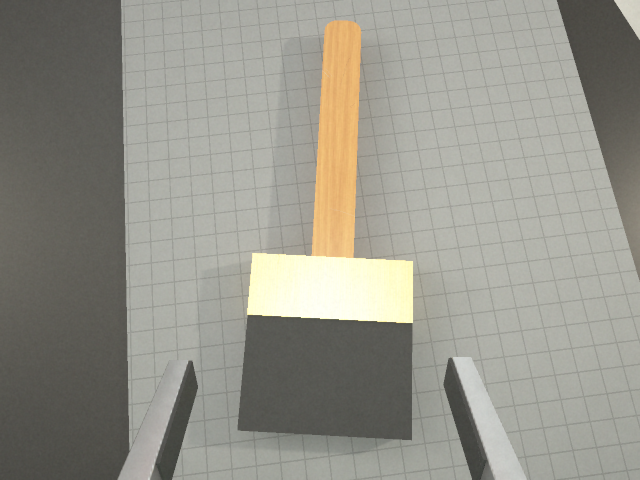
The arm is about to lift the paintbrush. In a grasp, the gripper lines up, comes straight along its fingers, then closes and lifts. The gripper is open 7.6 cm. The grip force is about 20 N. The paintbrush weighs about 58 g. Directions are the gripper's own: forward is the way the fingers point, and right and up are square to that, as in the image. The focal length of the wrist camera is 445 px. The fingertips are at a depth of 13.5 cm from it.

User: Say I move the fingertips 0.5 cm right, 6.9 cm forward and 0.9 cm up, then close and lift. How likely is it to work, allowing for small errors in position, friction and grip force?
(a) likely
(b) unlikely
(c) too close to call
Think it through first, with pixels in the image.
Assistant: Open fingertips: (242, 232) and (420, 230)
Their height above the table: 1.6 cm
Way in: clear.
The fingers overlap it by 0.1 cm from their tips.
They meet a corner or a slope.
That's too steep for friction to hold.
Answer: b
